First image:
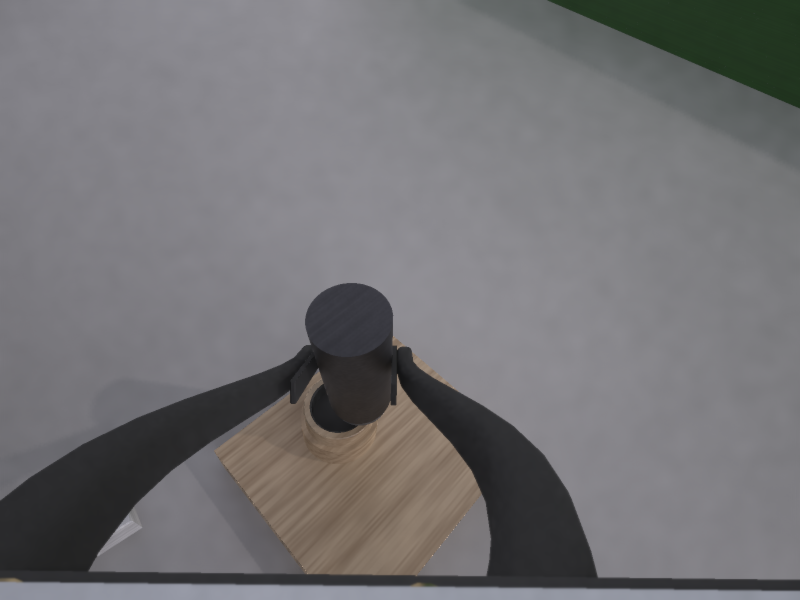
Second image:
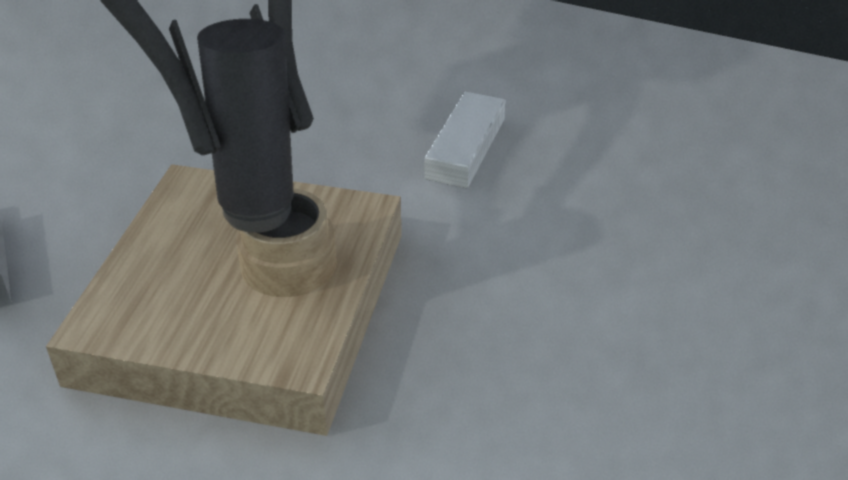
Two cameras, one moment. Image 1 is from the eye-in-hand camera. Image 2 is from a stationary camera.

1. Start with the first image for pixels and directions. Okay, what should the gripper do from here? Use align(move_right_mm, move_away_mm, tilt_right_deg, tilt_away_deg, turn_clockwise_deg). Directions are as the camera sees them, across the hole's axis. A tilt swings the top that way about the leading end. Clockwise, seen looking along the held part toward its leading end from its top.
align(-9.6, 0.3, 5, 5, 0)
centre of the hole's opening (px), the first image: (339, 404)
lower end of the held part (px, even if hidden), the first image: (361, 401)
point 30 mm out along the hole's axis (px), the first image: (338, 369)
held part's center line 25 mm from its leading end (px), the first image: (357, 376)
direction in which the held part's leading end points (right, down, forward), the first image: [-0.02, 0.58, 0.82]
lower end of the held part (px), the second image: (257, 215)
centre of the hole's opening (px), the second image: (282, 214)
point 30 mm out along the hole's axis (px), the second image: (274, 145)
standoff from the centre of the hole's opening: 3.6 mm
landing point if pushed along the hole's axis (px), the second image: (258, 223)
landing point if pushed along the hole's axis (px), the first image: (361, 404)
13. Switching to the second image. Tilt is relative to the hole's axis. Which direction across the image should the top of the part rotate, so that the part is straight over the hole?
Left
